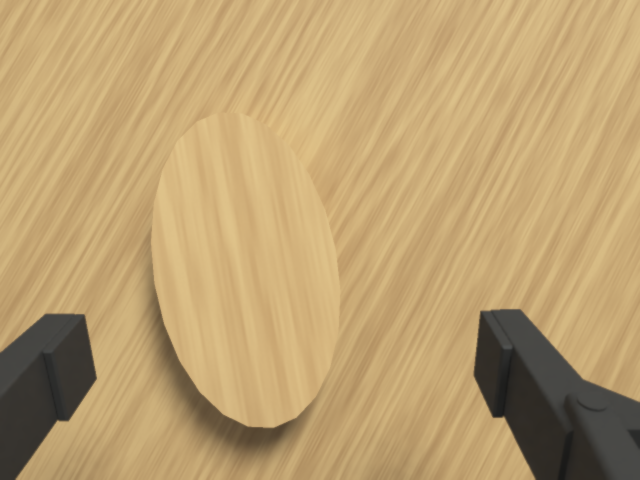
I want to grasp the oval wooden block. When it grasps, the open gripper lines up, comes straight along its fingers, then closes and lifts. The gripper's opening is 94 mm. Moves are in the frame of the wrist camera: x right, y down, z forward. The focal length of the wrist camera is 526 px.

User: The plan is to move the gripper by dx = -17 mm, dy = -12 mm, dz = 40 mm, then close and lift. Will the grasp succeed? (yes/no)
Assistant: yes

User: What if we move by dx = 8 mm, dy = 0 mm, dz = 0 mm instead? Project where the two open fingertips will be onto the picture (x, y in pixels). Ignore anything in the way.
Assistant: [124, 346] and [509, 343]
